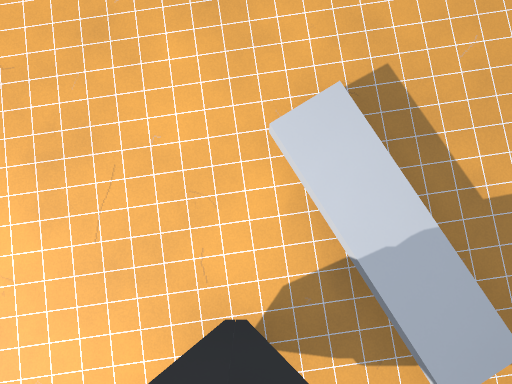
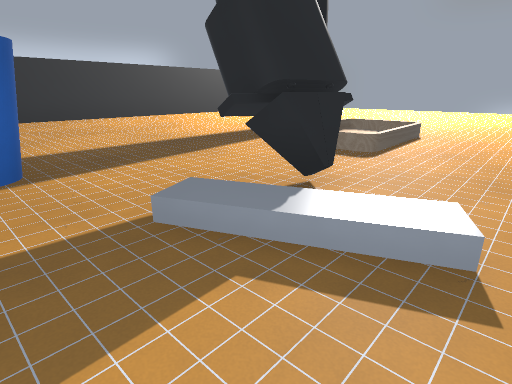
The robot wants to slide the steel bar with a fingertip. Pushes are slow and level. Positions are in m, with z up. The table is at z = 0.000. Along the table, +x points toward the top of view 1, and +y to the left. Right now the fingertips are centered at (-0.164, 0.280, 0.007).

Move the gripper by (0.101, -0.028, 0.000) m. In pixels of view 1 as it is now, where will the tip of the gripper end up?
(307, 81)

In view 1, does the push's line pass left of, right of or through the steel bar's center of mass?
Left of it

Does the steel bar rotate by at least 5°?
Yes
